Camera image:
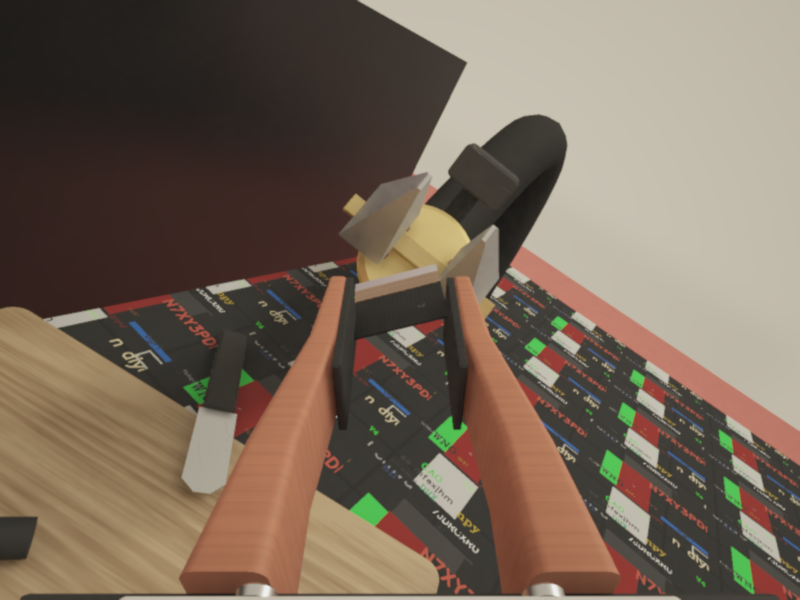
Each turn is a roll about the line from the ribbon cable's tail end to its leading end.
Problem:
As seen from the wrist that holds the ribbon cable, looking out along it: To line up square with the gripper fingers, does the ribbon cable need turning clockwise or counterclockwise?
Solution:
Clockwise
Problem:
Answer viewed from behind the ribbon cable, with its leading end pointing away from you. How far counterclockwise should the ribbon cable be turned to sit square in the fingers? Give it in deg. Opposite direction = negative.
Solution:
-15
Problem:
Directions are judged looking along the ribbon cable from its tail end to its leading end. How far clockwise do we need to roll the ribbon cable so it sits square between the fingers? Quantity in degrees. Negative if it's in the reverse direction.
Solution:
15
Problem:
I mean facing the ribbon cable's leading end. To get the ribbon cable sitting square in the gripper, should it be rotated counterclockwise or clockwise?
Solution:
Counterclockwise
